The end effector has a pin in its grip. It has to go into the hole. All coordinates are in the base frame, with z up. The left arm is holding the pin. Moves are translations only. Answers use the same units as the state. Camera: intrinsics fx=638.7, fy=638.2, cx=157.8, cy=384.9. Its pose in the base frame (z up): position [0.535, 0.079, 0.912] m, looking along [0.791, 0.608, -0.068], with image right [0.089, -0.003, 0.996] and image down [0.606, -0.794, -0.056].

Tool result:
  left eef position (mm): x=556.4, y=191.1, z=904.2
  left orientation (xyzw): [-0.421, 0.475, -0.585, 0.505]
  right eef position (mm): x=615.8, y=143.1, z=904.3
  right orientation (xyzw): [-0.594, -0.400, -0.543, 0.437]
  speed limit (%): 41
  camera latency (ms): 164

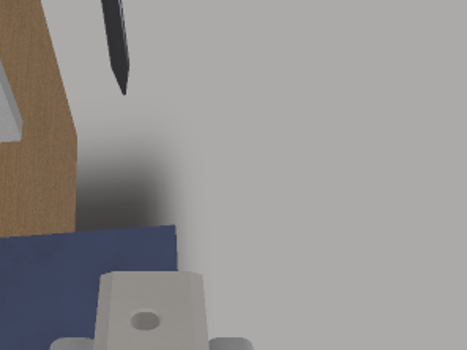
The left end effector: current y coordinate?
191.1
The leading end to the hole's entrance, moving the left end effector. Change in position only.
x=6.2, y=-47.6, z=3.4
